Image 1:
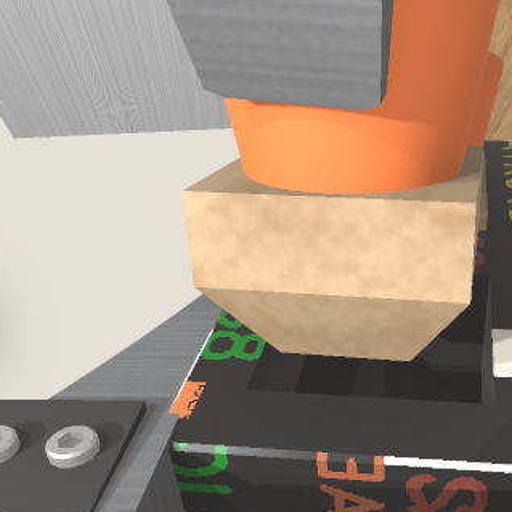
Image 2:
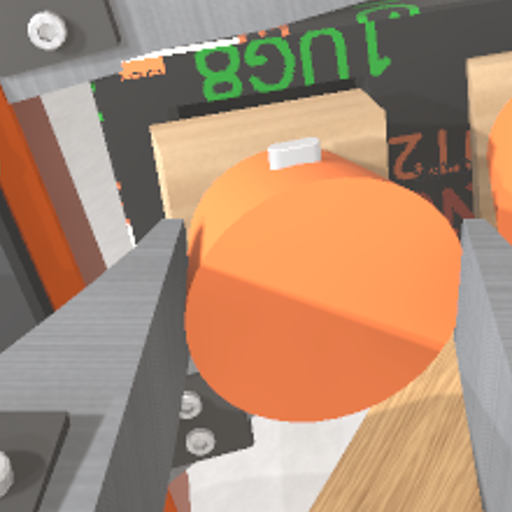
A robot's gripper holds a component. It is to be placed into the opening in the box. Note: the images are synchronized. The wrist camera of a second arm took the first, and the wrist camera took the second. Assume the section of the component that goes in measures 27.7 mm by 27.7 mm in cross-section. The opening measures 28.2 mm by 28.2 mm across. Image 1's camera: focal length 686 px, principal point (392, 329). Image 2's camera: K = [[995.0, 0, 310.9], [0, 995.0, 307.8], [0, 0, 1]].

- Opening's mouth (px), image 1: (382, 325)
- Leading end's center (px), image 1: (357, 328)
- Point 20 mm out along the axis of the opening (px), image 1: (380, 179)
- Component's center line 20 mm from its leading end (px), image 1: (353, 164)
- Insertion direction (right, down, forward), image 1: [0.00, 0.82, 0.58]
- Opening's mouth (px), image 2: (282, 183)
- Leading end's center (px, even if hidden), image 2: (252, 177)
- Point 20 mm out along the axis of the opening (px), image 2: (294, 247)
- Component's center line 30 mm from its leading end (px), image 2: (308, 270)
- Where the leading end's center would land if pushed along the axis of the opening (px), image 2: (251, 171)
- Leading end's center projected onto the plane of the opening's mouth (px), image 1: (357, 343)
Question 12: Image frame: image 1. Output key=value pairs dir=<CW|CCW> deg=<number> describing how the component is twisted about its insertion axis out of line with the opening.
dir=CW deg=3
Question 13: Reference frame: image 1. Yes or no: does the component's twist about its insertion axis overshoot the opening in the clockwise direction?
Yes
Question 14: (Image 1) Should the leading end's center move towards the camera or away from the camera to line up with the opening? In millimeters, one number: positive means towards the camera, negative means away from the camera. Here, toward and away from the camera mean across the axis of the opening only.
-4
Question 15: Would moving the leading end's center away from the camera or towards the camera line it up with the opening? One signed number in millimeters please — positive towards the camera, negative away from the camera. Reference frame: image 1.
-4
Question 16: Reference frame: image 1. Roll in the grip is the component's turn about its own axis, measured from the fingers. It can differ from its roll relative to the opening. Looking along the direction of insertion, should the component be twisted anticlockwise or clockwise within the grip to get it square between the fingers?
clockwise
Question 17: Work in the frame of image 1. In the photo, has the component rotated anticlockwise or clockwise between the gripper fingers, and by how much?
It has rotated 5° anticlockwise between the fingers.
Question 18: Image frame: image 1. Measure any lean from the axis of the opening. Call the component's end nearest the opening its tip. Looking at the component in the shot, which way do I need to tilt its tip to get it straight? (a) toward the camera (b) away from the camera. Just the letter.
b
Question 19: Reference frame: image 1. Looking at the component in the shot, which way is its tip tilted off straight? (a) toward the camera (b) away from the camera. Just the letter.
a
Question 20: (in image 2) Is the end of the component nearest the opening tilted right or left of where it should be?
left
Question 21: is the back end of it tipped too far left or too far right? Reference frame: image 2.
right
